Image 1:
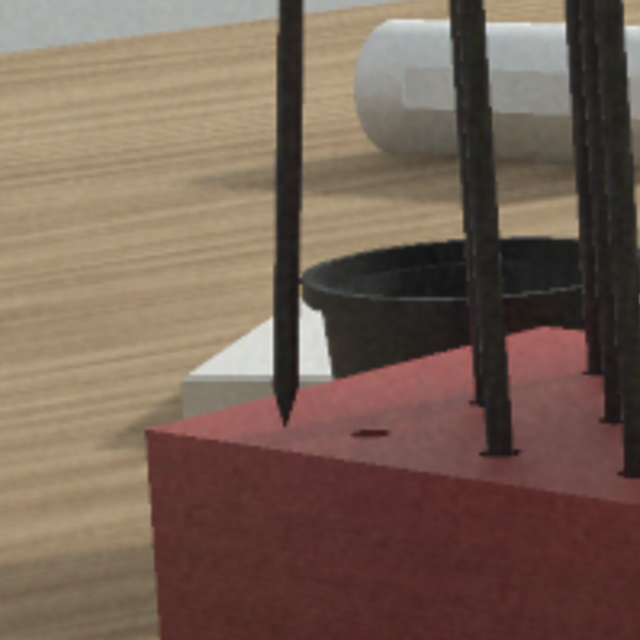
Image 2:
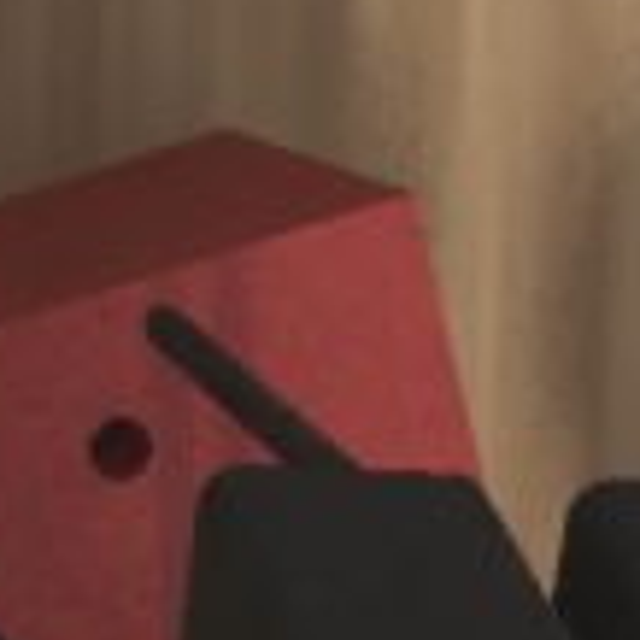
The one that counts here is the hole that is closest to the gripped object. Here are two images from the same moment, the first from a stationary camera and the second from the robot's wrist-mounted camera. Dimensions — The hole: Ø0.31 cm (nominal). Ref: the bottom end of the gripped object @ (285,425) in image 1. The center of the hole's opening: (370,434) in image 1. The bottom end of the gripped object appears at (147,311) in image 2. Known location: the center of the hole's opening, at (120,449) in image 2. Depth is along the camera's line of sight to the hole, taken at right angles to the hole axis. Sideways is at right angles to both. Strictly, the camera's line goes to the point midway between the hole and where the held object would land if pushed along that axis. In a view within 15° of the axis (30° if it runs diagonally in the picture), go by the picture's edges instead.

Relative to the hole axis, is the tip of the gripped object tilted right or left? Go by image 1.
Left
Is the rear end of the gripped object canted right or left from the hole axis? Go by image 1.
Right
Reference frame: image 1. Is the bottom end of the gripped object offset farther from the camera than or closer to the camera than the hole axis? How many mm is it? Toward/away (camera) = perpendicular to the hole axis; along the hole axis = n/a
3.0 mm closer
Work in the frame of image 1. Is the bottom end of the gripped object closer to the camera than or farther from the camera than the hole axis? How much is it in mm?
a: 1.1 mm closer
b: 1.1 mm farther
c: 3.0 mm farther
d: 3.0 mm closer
d
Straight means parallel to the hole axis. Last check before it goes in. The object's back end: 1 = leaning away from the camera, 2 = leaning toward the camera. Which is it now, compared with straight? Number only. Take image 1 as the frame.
2
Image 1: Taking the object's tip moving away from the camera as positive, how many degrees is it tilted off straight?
6°
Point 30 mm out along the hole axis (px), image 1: (343,38)
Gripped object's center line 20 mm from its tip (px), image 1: (288,165)
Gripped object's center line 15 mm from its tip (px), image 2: (242,395)
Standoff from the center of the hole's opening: 1.6 mm
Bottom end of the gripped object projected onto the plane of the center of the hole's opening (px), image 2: (133,303)
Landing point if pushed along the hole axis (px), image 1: (286,447)
